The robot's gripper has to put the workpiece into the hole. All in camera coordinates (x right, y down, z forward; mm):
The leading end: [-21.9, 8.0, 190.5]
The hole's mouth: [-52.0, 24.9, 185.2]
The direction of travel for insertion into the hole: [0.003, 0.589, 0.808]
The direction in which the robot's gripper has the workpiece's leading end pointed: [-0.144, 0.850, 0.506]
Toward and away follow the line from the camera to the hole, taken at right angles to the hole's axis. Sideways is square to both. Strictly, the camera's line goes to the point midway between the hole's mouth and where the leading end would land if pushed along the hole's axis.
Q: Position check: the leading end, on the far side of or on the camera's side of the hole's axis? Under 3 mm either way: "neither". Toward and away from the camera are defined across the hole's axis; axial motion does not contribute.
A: Far side
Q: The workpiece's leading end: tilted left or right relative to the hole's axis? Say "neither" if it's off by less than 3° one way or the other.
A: Left
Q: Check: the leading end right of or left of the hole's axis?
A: Right
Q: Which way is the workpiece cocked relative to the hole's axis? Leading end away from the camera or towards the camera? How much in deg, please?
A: Towards, 19°
